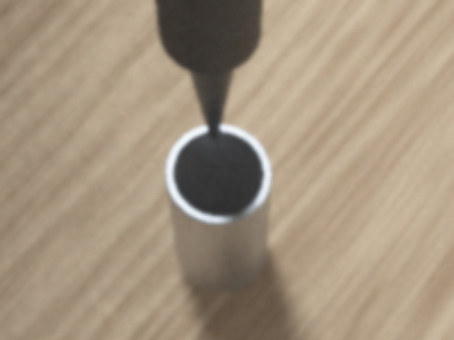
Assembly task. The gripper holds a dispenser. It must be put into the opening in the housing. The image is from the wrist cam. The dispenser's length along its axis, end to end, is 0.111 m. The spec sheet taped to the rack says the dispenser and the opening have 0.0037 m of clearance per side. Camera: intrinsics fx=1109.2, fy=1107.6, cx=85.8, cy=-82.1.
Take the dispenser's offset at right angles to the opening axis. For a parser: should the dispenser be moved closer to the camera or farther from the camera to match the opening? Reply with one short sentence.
It should be moved closer to the camera.
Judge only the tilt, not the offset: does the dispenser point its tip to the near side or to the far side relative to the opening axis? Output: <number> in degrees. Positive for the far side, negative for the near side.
-0.2
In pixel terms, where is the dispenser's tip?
[213, 134]
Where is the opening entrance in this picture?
[218, 172]
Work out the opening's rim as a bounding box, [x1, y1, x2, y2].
[171, 129, 264, 217]
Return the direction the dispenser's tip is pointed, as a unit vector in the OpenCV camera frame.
[0.11, 0.58, 0.81]
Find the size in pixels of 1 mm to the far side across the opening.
5.0
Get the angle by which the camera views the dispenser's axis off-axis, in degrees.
24.4°
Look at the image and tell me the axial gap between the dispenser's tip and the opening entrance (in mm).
5 mm
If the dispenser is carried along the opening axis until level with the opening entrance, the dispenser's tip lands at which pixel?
[214, 146]
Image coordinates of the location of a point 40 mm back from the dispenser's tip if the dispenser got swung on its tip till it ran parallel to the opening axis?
[209, 30]
